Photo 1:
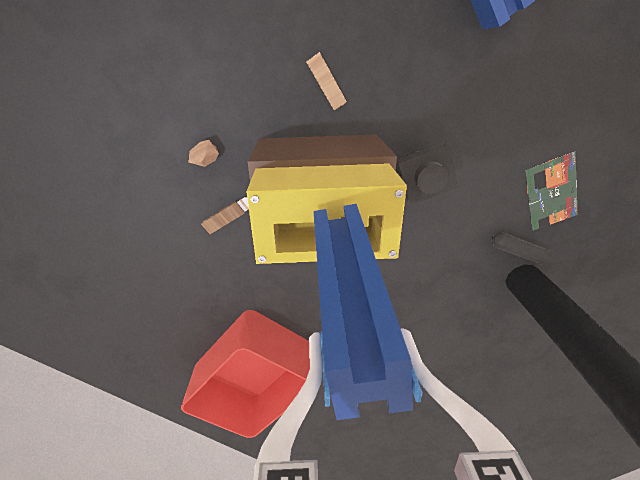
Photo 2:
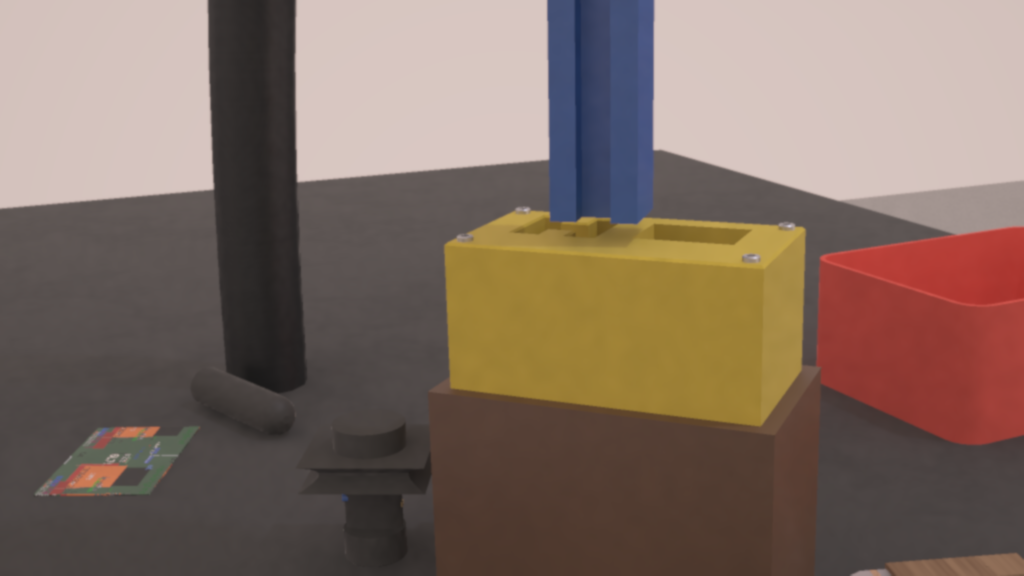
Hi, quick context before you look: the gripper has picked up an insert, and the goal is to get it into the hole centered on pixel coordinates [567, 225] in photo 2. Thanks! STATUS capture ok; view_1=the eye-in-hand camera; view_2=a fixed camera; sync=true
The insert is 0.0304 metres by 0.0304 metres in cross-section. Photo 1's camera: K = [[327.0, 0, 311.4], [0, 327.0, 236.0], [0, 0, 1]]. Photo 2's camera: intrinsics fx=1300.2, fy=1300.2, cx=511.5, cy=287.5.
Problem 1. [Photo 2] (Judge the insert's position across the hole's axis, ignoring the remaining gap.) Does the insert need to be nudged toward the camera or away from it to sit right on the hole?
Away from it
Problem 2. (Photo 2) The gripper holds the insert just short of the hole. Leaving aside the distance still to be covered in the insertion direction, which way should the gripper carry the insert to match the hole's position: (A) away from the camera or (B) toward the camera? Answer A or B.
A
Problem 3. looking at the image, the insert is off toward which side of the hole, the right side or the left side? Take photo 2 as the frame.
the right side
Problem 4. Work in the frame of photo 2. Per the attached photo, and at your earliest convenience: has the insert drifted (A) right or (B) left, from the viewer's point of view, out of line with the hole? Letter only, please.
A
